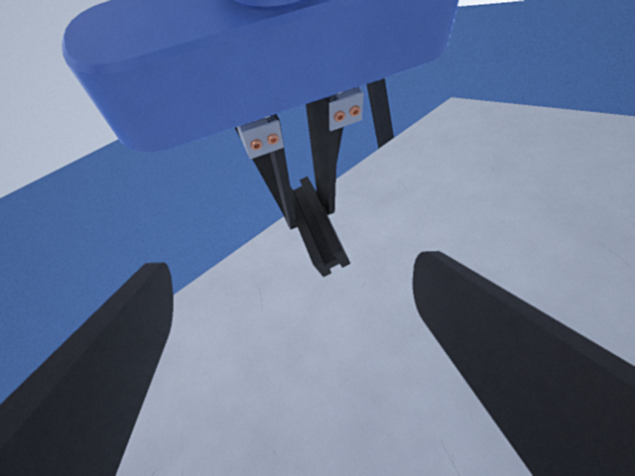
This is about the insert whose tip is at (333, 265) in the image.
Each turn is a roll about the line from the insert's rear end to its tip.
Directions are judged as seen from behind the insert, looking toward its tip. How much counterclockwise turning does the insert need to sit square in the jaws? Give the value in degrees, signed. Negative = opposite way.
15
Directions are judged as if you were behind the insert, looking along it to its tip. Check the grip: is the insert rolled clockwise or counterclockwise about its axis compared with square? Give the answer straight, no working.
clockwise
